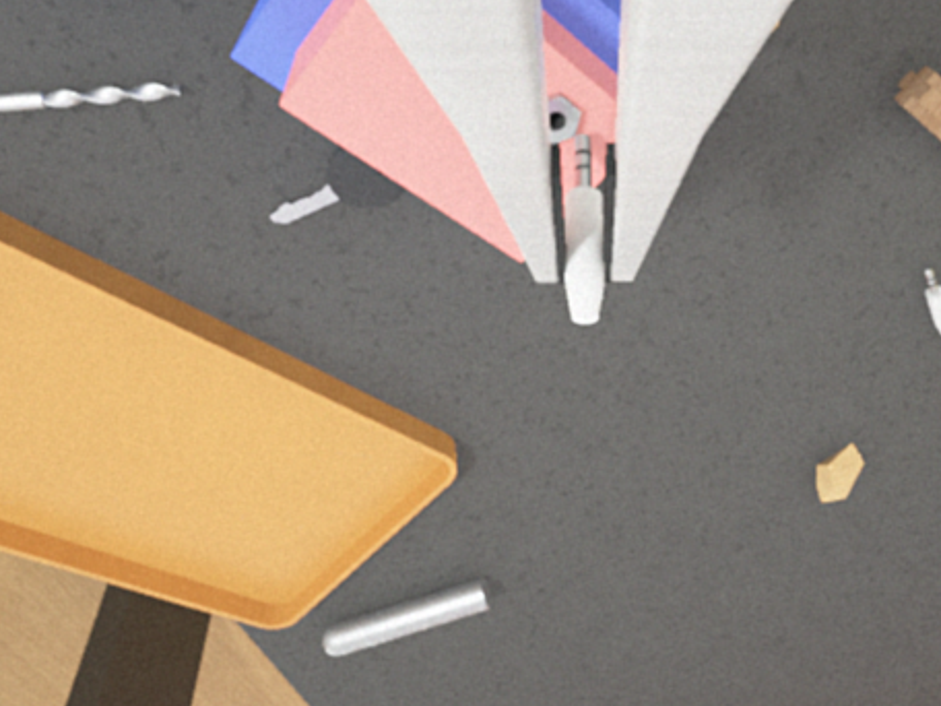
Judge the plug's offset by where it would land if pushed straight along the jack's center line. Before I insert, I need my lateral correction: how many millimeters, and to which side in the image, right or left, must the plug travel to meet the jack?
4.0 mm, left
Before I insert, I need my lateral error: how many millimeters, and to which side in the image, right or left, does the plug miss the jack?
4.0 mm, right
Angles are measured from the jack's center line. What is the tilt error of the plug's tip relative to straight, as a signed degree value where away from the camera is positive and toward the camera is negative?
-25°
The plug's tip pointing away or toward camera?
toward
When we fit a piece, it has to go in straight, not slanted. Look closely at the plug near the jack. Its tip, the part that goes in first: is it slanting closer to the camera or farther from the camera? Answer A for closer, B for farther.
A
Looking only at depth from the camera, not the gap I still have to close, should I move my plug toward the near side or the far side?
Toward the near side.
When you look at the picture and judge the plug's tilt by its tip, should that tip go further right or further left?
The tip should go further left.
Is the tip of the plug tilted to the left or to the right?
The tip is tilted to the right.
